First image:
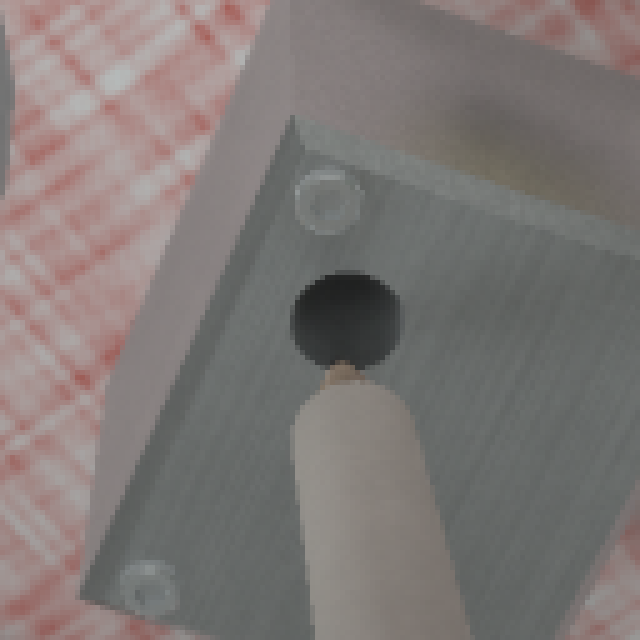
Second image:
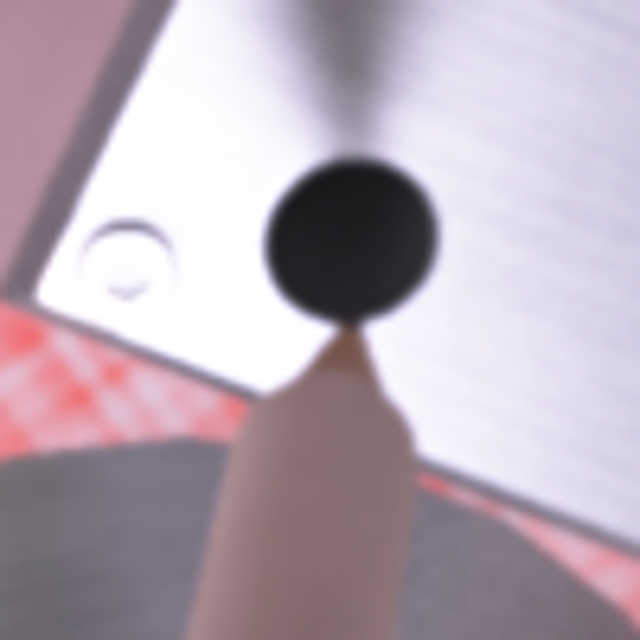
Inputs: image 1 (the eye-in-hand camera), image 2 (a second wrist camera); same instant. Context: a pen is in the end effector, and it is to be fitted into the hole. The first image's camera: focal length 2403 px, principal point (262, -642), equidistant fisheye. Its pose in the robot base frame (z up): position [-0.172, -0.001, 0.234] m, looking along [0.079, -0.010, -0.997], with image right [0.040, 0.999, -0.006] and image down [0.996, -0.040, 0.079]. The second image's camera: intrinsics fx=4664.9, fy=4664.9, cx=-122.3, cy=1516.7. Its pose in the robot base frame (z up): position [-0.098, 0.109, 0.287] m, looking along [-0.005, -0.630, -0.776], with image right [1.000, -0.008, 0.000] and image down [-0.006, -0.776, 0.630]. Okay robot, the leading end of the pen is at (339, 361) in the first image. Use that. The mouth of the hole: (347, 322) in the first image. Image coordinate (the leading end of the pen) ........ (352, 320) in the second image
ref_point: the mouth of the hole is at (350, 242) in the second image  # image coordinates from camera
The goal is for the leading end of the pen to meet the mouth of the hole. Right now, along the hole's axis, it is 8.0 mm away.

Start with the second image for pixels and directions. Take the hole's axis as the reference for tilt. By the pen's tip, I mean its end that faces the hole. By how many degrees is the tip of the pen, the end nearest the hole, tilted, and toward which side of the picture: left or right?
8° to the right
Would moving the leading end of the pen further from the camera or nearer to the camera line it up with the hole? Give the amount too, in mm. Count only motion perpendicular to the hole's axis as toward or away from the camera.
Nearer, 0.8 mm
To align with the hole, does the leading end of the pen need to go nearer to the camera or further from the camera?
Nearer
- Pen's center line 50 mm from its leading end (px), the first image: (387, 609)
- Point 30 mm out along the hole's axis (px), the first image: (357, 499)
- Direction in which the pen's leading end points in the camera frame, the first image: [-0.03, 0.08, 1.00]
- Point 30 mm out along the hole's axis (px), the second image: (397, 494)
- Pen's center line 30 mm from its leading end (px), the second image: (306, 559)
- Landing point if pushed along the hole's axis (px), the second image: (341, 258)
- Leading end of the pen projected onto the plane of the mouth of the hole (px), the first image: (336, 318)
